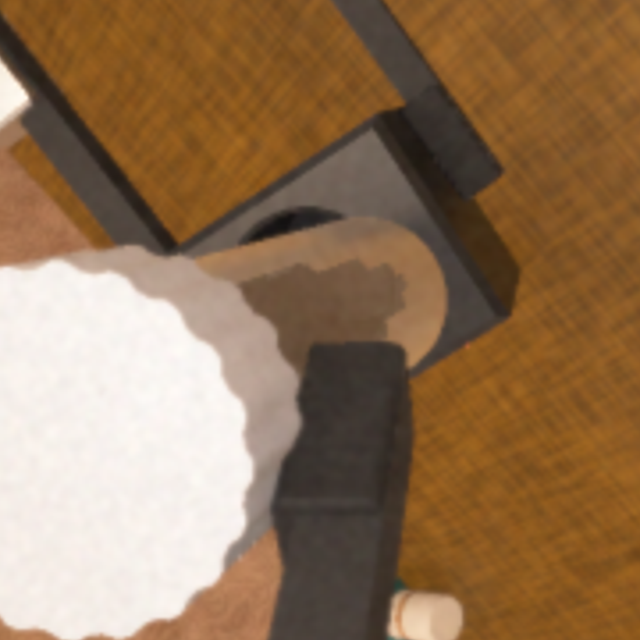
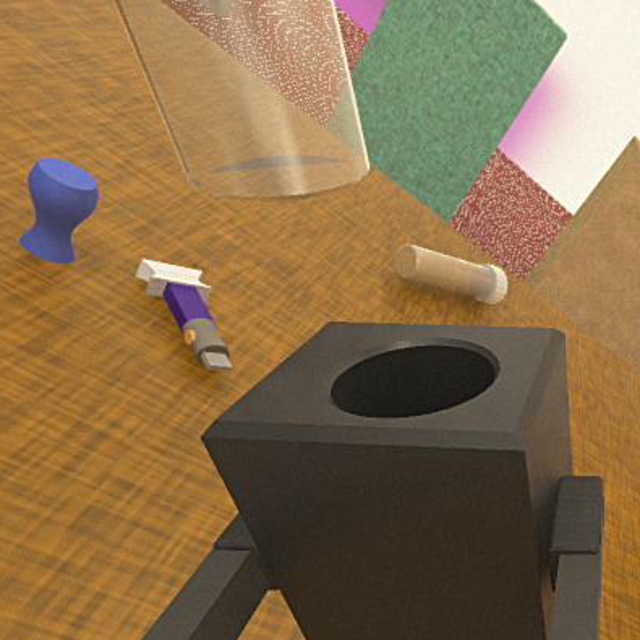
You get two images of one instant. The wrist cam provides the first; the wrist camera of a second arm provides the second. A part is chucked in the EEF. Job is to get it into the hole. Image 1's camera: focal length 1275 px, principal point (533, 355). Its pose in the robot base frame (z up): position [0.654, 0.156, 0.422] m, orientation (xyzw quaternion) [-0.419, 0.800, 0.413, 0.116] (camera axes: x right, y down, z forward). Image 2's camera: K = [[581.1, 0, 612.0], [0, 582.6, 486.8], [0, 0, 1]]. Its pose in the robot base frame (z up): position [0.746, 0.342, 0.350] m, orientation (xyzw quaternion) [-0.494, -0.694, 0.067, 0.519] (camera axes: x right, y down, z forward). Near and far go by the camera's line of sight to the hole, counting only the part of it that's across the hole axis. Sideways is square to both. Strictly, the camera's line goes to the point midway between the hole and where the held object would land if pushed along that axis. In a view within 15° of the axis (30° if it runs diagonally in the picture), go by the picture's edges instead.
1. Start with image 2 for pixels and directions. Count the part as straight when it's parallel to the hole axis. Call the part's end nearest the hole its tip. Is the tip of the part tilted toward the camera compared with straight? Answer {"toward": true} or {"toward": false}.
{"toward": false}
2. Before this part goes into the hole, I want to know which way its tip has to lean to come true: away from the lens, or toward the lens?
Toward the lens
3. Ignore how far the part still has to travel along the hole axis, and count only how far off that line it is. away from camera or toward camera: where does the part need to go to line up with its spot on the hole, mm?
toward camera, 11 mm
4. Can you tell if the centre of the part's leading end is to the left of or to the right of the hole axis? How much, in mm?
11 mm left
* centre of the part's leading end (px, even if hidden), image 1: (368, 297)
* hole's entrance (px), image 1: (309, 291)
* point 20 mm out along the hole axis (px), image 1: (285, 312)
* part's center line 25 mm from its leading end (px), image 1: (322, 321)
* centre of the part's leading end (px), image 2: (284, 176)
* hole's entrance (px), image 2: (413, 373)
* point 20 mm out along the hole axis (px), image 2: (386, 256)
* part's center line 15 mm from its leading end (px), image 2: (246, 54)
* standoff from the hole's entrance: 30 mm
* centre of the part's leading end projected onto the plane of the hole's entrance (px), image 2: (341, 359)
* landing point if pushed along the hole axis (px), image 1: (393, 266)
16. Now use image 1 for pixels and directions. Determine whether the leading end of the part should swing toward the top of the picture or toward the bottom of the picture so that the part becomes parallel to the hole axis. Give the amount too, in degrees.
2.7 degrees up
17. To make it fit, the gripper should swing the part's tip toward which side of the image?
Left
